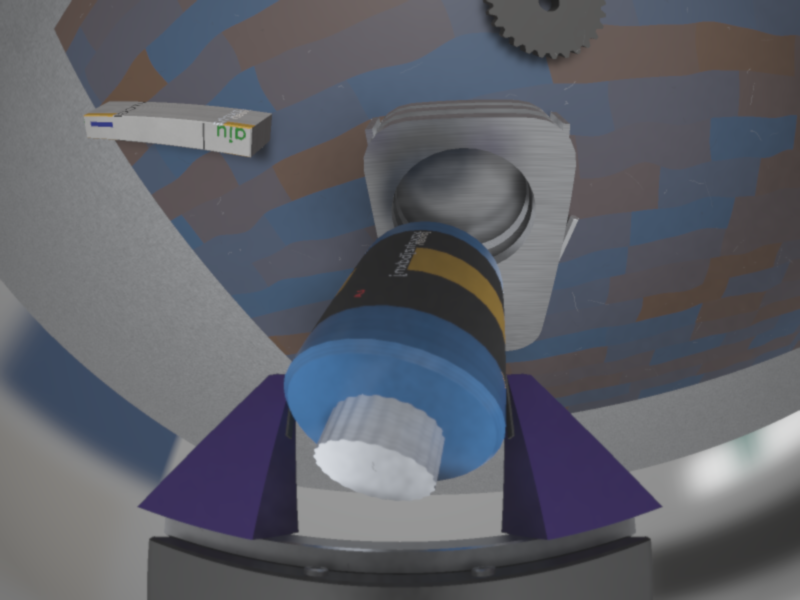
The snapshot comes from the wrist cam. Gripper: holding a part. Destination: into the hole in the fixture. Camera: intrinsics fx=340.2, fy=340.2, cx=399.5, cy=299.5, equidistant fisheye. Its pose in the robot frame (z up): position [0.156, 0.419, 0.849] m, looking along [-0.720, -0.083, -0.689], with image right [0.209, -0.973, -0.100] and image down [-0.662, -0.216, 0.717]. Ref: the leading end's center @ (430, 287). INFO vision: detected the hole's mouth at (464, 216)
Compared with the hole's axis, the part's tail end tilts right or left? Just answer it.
Left
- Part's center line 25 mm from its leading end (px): (418, 327)
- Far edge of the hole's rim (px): (463, 271)
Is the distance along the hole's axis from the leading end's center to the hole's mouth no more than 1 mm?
No
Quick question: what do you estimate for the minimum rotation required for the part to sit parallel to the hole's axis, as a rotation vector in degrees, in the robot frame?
[10, -10, 0]
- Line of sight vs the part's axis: 32.8°
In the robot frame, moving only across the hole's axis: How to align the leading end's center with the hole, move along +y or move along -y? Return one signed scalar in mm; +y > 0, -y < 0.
-9.7
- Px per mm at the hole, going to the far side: 2.0
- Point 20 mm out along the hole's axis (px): (466, 243)
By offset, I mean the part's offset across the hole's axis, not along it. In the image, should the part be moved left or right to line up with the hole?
Right
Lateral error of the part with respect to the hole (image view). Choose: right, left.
Left
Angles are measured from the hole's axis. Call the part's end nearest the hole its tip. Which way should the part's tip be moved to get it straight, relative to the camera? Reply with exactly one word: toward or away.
toward
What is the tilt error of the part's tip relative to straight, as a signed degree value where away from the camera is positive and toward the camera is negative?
+12.3°
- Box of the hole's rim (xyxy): [391, 148, 535, 270]
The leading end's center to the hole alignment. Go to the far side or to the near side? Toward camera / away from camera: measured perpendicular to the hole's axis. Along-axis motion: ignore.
Near side
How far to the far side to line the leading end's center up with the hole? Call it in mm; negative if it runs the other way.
-12.7
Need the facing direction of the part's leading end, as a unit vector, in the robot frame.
[-0.17, -0.17, -0.97]
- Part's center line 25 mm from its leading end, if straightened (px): (427, 339)
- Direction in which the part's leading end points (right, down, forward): [0.22, -0.55, 0.81]
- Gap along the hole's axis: 31.2 mm
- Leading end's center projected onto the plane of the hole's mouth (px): (432, 240)
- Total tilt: 13.7°
